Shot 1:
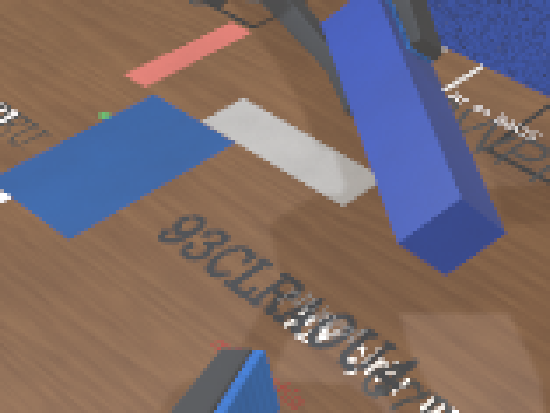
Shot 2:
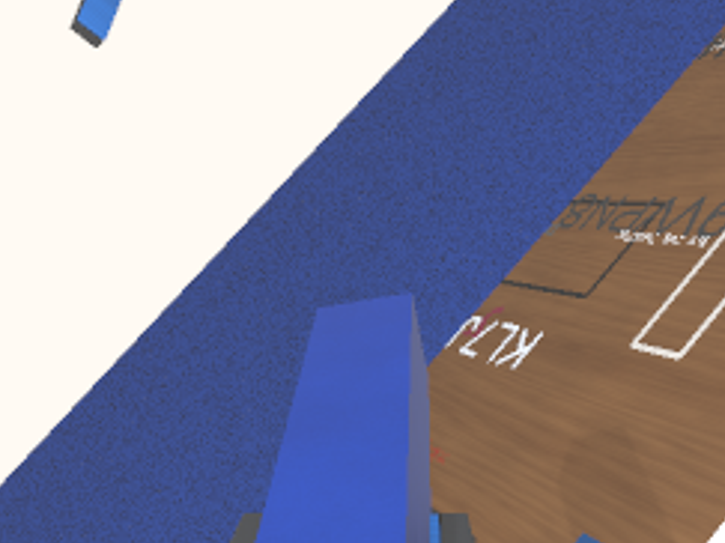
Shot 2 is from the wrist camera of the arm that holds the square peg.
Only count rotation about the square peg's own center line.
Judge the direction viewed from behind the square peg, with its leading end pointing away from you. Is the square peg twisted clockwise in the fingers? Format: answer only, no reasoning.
no
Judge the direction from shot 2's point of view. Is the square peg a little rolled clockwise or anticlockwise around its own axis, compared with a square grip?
anticlockwise
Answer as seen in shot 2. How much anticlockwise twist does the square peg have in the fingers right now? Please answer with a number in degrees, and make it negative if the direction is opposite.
+10
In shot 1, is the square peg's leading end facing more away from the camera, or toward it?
toward
